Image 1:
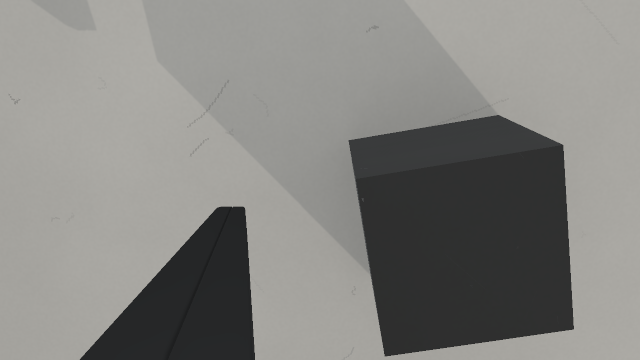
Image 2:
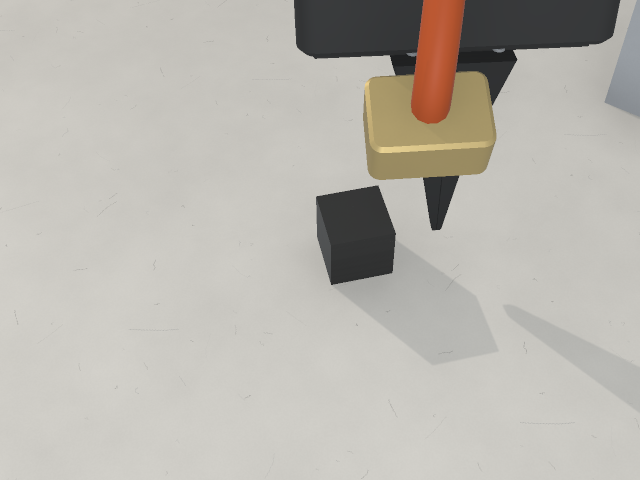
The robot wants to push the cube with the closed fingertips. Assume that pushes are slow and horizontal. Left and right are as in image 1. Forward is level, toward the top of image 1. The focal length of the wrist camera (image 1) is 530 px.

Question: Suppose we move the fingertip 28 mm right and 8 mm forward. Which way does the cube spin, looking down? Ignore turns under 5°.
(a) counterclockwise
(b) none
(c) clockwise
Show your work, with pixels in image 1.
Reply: The push goes from (233, 217) to (401, 173).
In image 1, it goes mostly right.
The center of mass is at (447, 223). Projected to the push's height, it's at (456, 237).
The push's line passes above the center of mass.
Pushing right, above the center of mass, turns it clockwise.
Answer: c

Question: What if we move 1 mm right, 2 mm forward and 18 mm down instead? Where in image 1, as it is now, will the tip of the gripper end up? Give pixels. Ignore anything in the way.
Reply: (252, 177)

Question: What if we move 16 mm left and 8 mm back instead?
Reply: (143, 258)

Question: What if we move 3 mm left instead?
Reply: (216, 217)
